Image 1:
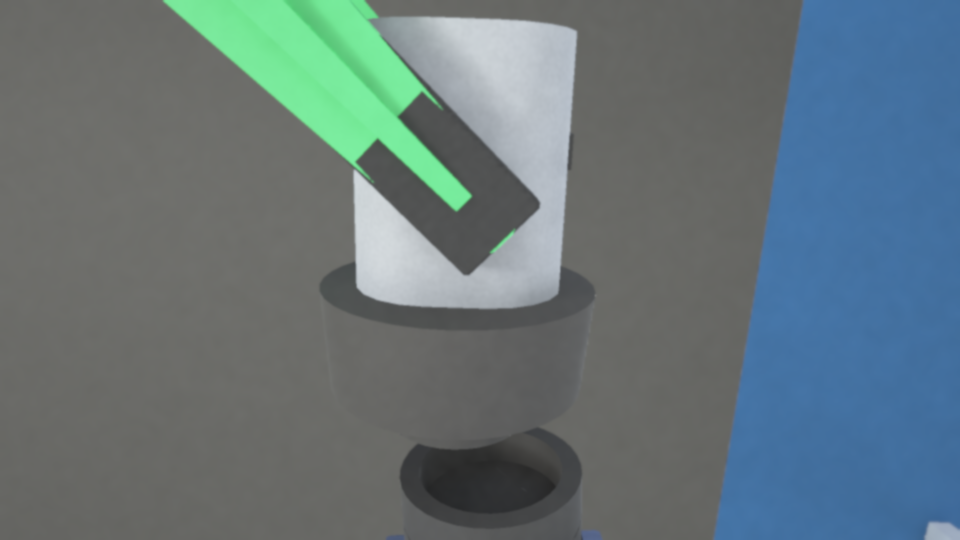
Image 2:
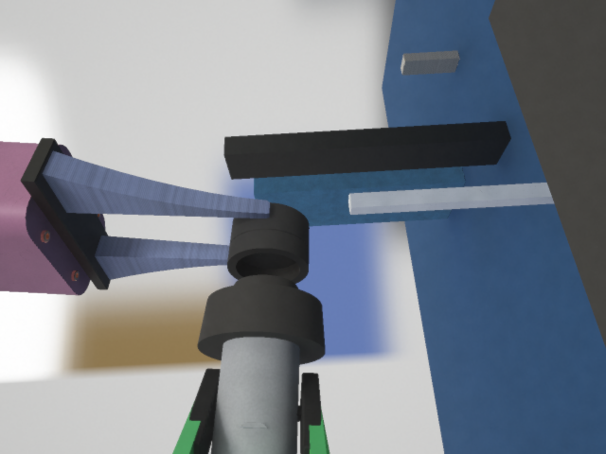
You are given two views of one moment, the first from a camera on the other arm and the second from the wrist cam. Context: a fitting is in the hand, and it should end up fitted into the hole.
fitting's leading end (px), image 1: (455,411)
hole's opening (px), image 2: (268,269)
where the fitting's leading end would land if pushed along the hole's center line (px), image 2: (268,262)
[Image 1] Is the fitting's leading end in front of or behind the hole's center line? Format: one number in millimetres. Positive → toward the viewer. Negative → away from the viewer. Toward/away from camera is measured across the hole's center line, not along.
0
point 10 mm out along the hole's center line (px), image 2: (266,289)
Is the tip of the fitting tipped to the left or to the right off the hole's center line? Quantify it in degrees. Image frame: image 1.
left, 4°
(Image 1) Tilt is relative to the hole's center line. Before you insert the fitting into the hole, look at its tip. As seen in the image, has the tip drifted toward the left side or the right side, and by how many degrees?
The left side, 4 degrees
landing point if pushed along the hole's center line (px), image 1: (458,466)
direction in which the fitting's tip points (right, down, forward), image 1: [-0.03, 0.96, 0.26]
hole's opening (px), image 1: (490,466)
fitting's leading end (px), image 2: (266,288)
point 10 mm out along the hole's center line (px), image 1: (488,421)
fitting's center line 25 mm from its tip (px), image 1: (458,288)
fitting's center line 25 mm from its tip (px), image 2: (262,347)
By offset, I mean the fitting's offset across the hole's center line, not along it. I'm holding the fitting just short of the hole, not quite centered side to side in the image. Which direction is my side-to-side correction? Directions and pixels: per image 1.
Rightward.
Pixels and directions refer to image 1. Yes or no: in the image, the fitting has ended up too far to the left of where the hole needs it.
Yes
